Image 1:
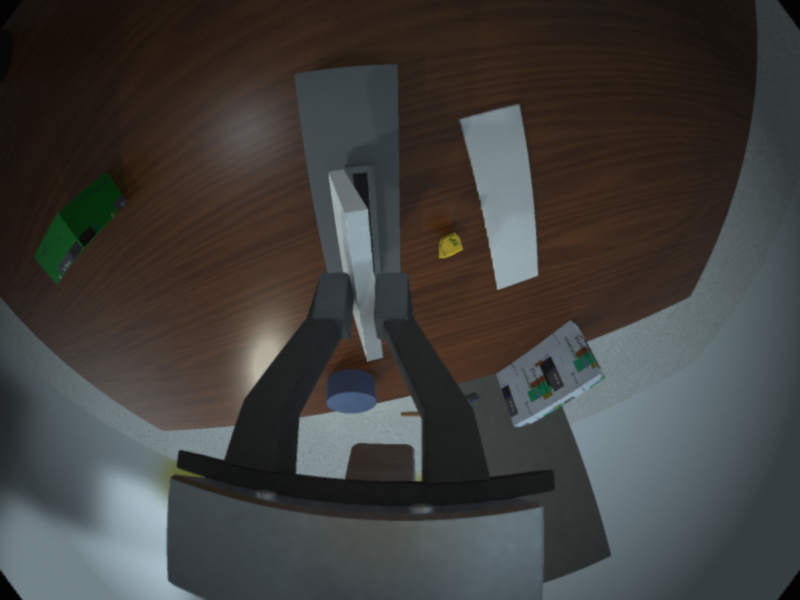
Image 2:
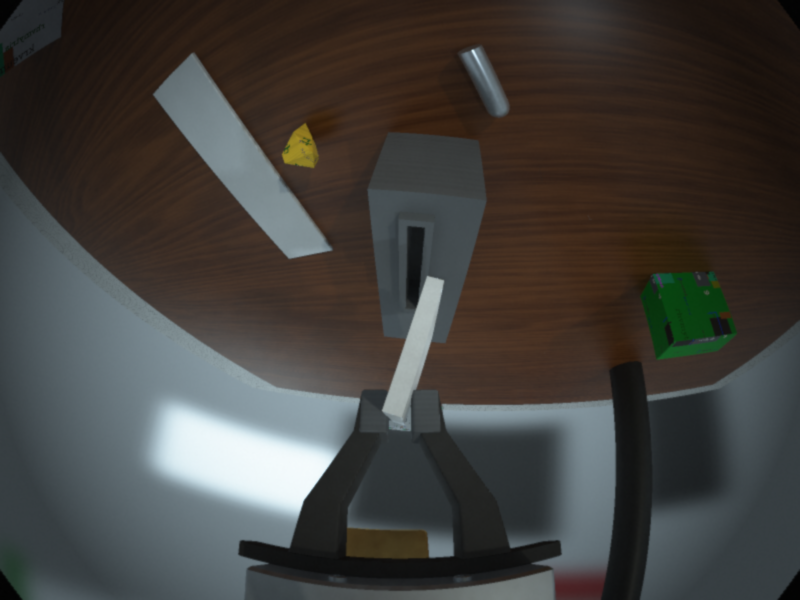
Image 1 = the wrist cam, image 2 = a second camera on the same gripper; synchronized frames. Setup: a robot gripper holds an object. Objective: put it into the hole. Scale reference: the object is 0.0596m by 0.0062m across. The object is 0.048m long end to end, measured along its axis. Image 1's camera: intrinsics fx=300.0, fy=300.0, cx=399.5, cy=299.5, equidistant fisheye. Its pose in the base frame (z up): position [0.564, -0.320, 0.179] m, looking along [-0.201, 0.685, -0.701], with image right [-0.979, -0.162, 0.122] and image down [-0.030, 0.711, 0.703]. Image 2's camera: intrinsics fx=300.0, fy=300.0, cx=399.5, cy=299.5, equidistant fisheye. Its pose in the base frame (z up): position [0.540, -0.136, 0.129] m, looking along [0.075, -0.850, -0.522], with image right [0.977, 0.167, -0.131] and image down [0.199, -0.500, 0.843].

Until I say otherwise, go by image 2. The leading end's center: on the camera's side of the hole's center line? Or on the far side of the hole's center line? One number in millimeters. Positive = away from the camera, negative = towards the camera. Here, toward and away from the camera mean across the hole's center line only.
6.6

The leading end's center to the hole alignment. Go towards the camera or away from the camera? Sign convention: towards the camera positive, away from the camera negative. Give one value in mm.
6.6

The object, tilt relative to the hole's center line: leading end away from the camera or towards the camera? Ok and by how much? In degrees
towards, 6 degrees

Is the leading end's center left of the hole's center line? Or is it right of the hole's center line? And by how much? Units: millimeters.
right, 9.2 mm

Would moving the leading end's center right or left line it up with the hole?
left

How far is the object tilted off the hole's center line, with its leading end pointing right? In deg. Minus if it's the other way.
10
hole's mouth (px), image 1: (364, 229)
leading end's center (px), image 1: (344, 234)
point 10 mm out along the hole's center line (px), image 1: (365, 240)
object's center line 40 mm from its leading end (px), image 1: (361, 284)
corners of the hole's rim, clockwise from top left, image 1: (352, 173), (367, 172), (375, 274), (363, 275)
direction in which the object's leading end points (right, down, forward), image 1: [-0.30, -0.60, 0.74]
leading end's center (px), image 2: (430, 312)
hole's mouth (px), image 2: (413, 275)
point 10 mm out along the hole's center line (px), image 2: (410, 294)
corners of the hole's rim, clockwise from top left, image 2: (407, 226), (424, 228), (417, 310), (405, 308)
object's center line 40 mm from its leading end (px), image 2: (402, 400)
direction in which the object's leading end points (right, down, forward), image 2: [0.31, -0.86, 0.41]
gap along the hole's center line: 14.0 mm
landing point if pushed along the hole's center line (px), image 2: (432, 286)
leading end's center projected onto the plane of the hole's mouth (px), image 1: (345, 219)
